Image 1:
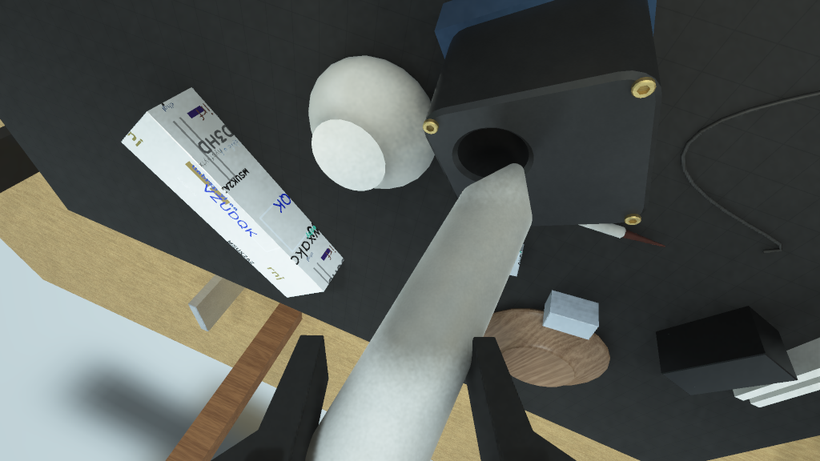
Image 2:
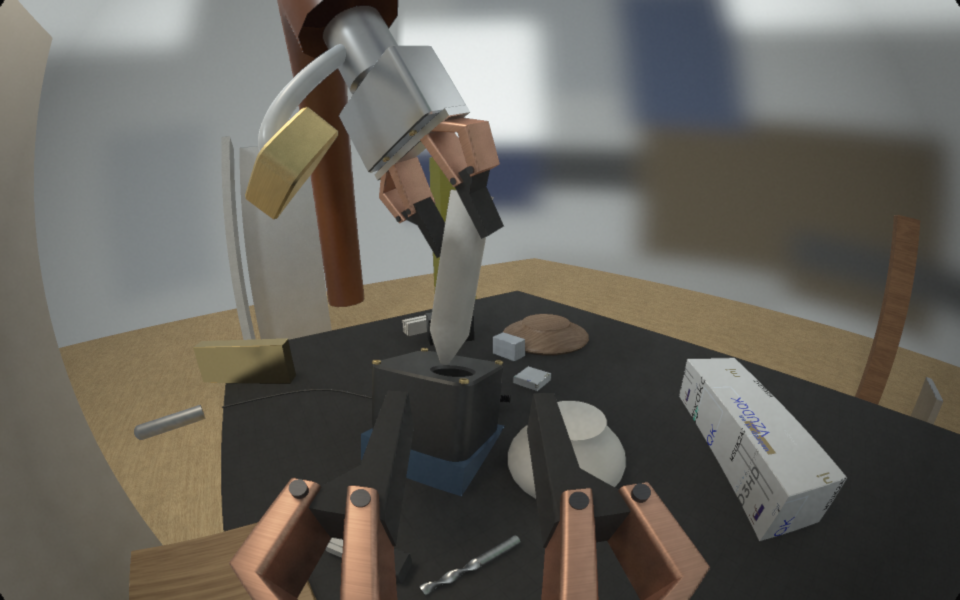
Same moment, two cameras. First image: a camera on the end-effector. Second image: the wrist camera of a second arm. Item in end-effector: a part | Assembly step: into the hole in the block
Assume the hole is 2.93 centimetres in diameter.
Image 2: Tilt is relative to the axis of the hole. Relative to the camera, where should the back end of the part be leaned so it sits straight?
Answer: Away from the camera

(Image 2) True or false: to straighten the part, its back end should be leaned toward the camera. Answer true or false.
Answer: false

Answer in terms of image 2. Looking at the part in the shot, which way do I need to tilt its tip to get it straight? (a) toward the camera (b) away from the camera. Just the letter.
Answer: a

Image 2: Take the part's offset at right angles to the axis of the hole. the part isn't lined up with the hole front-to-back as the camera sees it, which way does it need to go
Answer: forward, toward the camera

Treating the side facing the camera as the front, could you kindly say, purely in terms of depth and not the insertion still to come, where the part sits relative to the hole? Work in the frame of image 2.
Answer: Behind it

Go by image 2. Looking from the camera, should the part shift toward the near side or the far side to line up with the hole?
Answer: Near side

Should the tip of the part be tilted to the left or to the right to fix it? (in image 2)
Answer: The tip should be tilted to the right.

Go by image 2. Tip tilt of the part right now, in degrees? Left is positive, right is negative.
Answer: +5°

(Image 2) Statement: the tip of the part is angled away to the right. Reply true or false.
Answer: false

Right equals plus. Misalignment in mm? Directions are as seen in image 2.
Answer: -6 mm

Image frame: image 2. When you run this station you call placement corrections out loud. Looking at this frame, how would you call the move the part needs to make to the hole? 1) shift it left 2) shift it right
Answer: 2
